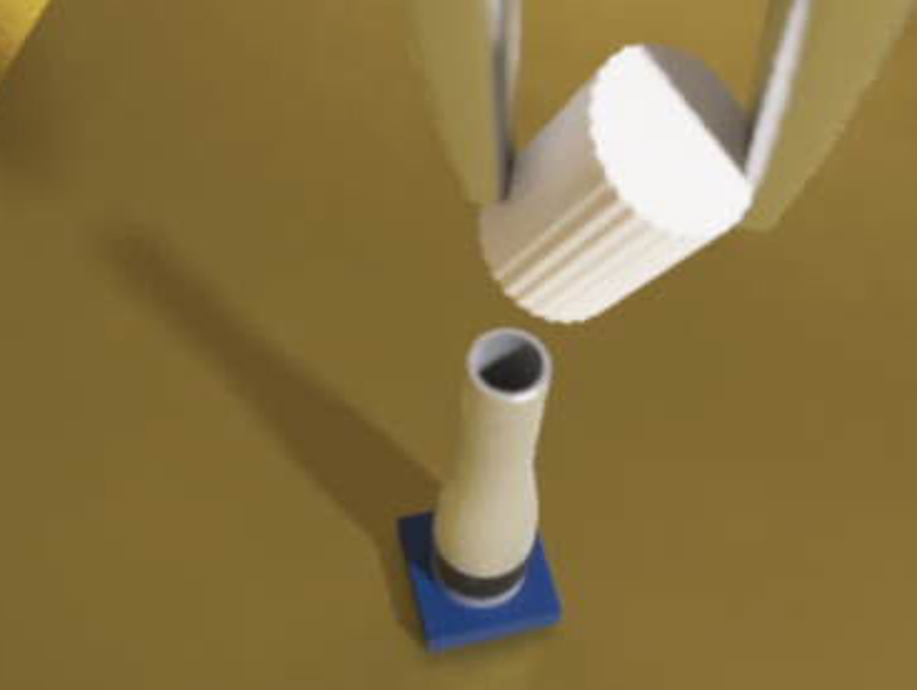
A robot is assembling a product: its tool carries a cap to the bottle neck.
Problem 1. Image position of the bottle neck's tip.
(509, 363)
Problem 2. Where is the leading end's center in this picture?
(553, 241)
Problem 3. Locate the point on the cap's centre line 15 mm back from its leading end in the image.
(638, 171)
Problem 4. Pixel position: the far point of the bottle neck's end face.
(515, 328)
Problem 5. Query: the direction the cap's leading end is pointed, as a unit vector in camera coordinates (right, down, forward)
[-0.47, 0.11, 0.88]
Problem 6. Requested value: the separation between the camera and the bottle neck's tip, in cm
13.2 cm
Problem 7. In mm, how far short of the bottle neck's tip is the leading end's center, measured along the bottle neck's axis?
27 mm
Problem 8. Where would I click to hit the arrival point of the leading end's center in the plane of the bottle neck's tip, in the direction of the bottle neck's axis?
(525, 394)
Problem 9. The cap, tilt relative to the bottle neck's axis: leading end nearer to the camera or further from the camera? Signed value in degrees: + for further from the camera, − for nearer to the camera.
11
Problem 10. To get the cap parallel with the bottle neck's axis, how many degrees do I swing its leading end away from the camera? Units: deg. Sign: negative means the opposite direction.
-11
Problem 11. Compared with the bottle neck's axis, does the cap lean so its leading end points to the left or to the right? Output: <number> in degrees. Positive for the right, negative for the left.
-23
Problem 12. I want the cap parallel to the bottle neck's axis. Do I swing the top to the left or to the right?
Left
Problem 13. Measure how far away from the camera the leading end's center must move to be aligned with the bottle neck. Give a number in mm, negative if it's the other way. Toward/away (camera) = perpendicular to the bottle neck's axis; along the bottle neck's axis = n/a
4
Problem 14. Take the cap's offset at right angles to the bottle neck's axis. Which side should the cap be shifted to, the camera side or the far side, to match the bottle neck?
The far side, 4 mm.
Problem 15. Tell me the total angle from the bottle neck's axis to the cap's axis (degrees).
26
